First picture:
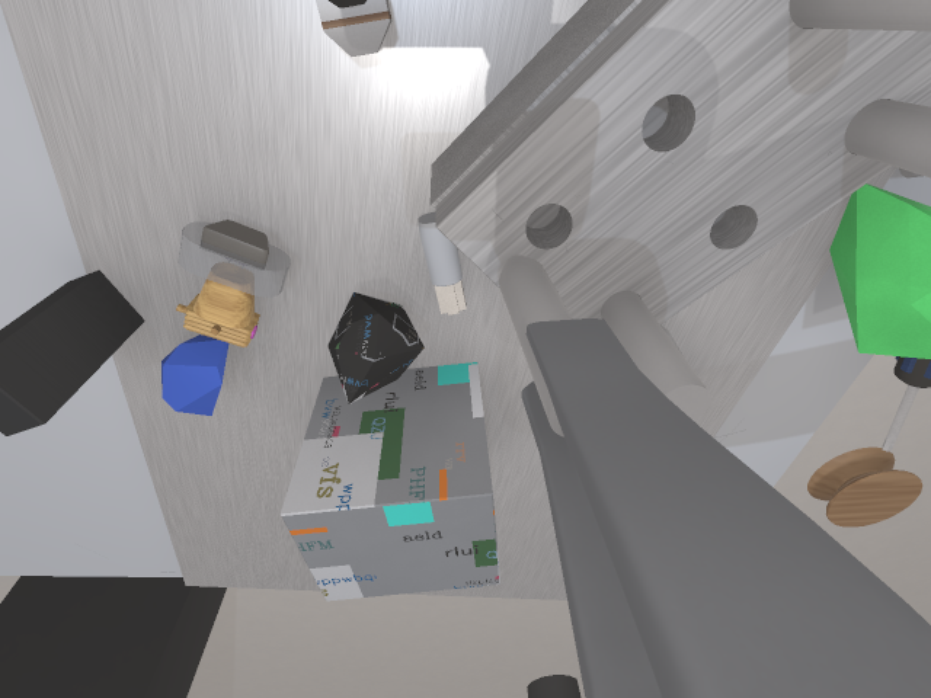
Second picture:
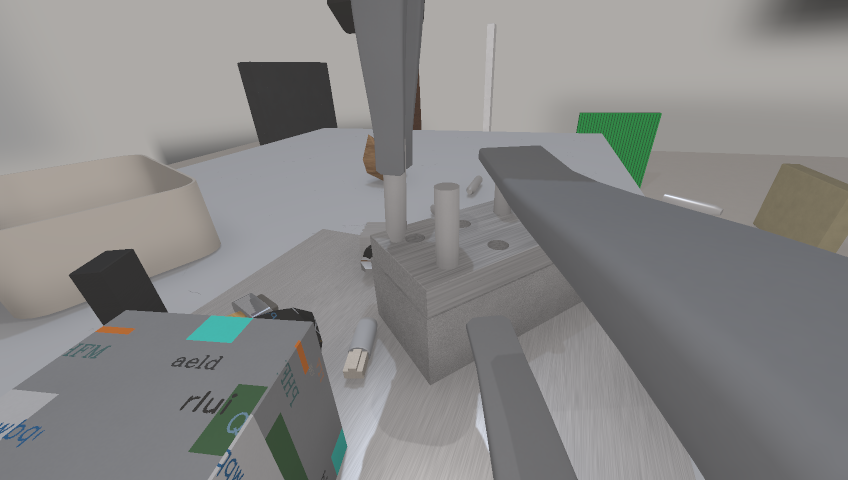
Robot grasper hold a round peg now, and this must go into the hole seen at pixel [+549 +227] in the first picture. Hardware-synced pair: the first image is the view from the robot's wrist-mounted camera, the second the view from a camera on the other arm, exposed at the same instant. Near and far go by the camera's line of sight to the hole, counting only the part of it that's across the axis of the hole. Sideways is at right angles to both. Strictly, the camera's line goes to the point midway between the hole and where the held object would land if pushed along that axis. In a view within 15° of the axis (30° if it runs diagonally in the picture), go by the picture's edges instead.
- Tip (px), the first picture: (516, 267)
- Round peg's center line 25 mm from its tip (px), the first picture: (537, 312)
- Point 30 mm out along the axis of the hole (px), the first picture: (575, 276)
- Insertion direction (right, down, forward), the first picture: [-0.05, -0.58, 0.81]
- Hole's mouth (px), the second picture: (414, 238)
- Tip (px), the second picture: (396, 239)
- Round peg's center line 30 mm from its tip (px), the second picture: (395, 193)
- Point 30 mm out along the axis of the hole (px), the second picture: (412, 193)
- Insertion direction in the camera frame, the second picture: [0.03, 0.88, 0.48]
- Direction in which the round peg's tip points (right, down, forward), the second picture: [-0.02, 0.88, 0.48]
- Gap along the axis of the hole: 3.4 mm
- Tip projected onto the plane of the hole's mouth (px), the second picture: (397, 244)
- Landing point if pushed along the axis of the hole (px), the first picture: (515, 262)
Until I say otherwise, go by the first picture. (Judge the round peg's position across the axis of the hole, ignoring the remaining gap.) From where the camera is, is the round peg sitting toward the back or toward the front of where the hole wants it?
back
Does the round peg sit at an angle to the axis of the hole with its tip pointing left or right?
Left
